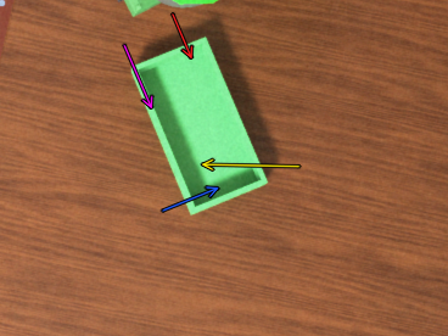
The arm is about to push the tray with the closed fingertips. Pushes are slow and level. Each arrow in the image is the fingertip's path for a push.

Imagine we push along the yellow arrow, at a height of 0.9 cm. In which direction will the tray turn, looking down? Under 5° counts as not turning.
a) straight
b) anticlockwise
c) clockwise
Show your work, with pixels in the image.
The push goes from (299, 166) to (203, 164).
In the image, it goes mostly left.
The center of mass is at (198, 127).
The push's line passes below the center of mass.
Pushing left, below the center of mass, turns it clockwise.
Answer: c
